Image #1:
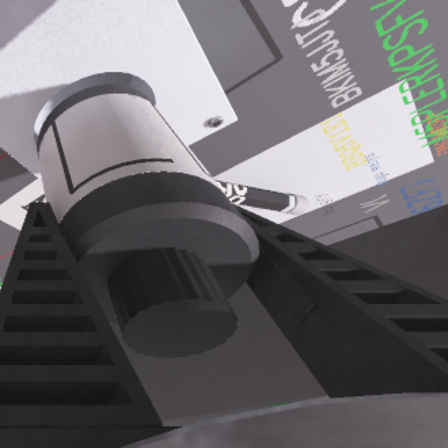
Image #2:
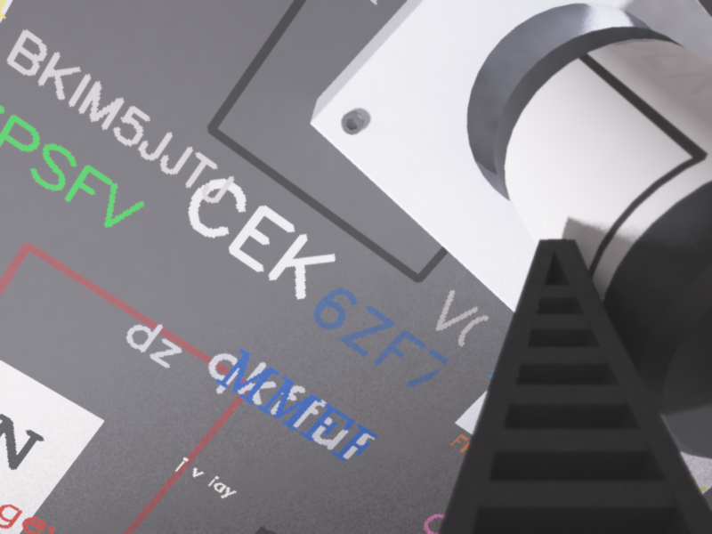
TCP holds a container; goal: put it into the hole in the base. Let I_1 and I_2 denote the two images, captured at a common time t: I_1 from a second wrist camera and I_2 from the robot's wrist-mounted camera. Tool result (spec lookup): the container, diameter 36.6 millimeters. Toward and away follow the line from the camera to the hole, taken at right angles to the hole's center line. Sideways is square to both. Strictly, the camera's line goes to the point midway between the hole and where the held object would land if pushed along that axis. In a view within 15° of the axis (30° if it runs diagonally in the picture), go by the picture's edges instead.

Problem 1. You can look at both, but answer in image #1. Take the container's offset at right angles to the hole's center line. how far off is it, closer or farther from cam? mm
closer, 2 mm

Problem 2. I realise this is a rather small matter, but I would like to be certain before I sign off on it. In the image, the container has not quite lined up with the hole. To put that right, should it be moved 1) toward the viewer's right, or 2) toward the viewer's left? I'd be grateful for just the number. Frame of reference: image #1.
1

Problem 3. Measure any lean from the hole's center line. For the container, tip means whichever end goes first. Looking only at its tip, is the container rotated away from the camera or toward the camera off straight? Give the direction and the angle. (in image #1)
Away from the camera, 13.7°

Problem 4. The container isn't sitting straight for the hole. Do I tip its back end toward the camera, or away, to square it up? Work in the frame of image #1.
Away

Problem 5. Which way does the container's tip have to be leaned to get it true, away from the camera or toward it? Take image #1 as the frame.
Toward
